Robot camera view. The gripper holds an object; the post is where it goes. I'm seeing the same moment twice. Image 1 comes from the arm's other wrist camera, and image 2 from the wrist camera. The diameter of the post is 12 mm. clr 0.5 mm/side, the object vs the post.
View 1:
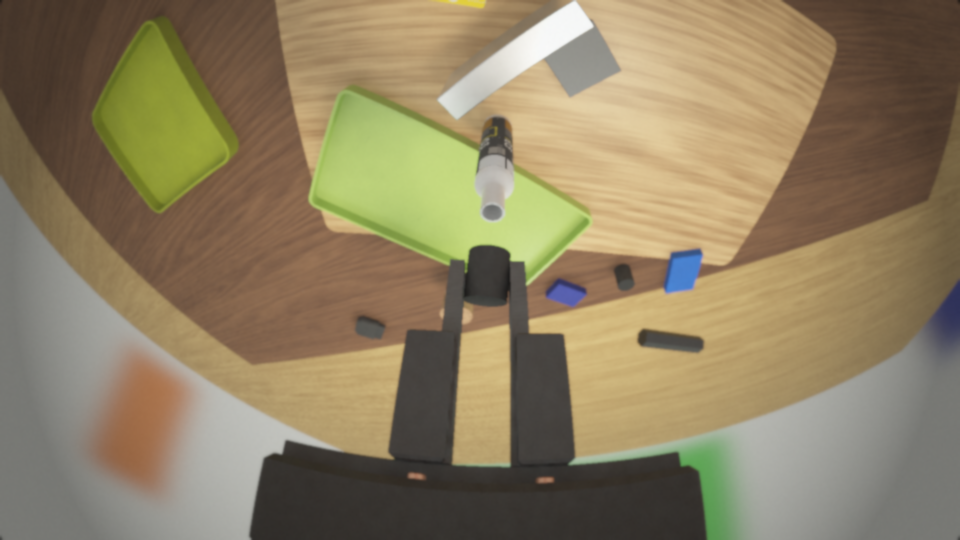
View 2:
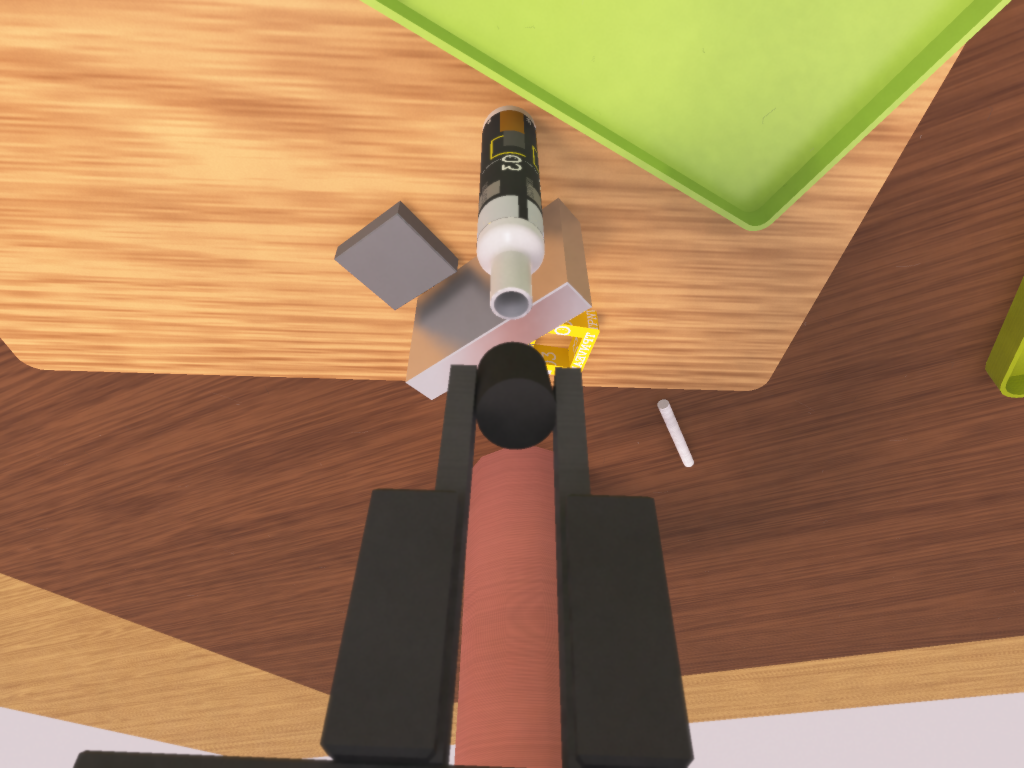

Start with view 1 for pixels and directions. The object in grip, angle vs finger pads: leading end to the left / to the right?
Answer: Right
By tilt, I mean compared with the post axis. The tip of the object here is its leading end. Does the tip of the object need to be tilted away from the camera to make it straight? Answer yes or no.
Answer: yes
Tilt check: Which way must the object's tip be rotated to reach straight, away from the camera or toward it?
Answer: The tip must be rotated 23° away from the camera.
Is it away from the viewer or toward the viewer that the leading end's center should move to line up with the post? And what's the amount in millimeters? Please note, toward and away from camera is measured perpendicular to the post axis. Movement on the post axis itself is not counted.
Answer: Toward, 0.4 mm
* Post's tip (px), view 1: (492,212)
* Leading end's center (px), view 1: (489,252)
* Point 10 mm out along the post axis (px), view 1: (491,226)
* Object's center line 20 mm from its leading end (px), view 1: (485,298)
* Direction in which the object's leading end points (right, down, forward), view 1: [0.10, -0.94, 0.32]
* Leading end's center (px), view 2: (512,374)
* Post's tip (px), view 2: (511,304)
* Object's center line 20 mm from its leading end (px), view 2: (516,412)
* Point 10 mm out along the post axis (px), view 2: (511,329)
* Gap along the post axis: 26.6 mm
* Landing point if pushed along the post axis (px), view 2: (511,303)
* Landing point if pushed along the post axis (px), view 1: (492,213)
